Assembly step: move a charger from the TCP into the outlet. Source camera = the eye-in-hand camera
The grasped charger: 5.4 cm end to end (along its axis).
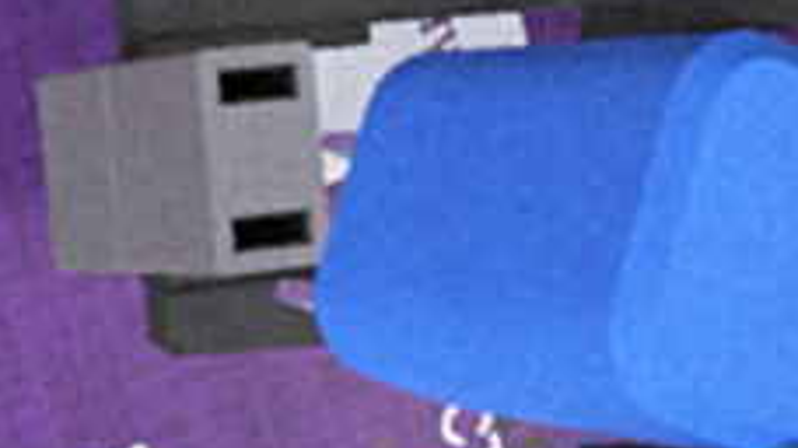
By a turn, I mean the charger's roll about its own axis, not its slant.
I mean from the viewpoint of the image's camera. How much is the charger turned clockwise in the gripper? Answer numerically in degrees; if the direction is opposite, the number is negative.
18

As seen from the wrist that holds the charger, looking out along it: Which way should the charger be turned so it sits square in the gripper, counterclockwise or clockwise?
Counterclockwise

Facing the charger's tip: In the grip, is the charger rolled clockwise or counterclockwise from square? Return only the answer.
Counterclockwise

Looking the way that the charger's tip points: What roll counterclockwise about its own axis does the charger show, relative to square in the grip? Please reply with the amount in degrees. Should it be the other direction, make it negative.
-18
